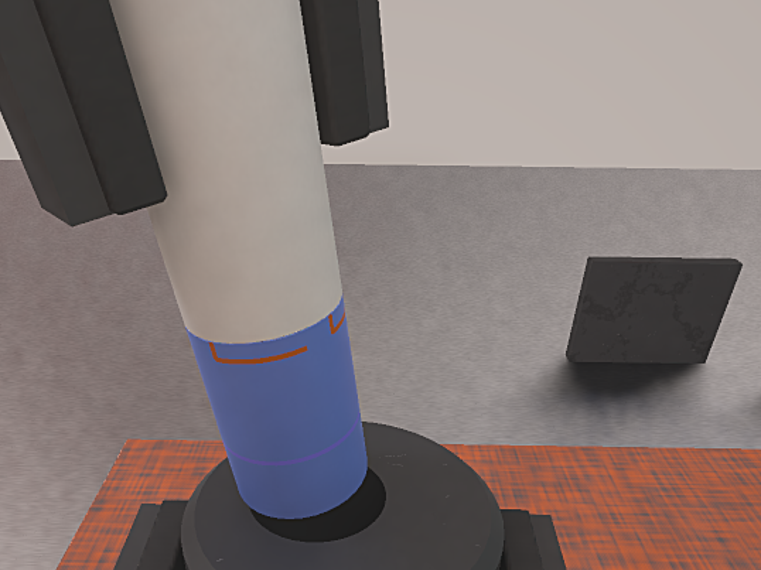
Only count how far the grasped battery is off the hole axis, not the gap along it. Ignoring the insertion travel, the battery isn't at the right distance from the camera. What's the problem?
It's too far from the camera.
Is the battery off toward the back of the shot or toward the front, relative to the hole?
Toward the back
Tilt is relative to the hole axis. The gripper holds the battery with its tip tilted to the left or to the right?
The tip is tilted to the right.
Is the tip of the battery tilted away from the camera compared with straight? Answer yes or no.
yes
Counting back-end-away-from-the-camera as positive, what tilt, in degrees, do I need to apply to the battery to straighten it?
5 degrees
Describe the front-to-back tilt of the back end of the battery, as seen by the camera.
Leaning toward the camera
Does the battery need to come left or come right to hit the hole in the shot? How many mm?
Right, 2.3 mm
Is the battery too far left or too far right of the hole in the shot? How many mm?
Left, 2.3 mm
